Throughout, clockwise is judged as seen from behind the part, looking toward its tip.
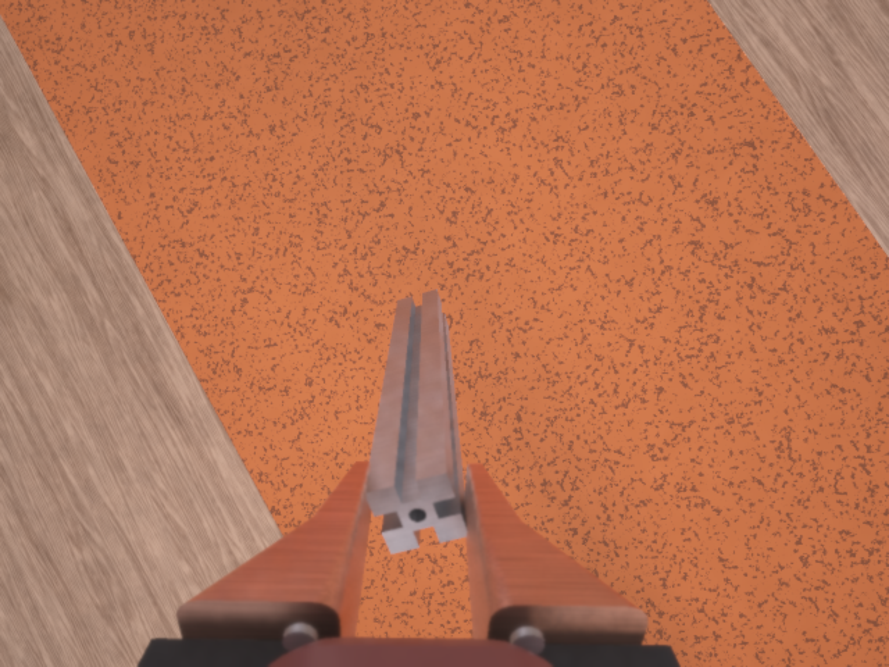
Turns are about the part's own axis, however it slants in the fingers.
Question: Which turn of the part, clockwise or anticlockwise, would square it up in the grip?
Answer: clockwise
